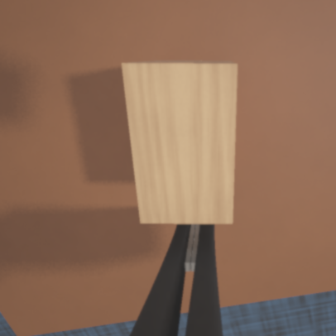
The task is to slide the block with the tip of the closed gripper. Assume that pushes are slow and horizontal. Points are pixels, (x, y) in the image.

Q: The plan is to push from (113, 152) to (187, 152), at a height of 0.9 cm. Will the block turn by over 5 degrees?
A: Yes
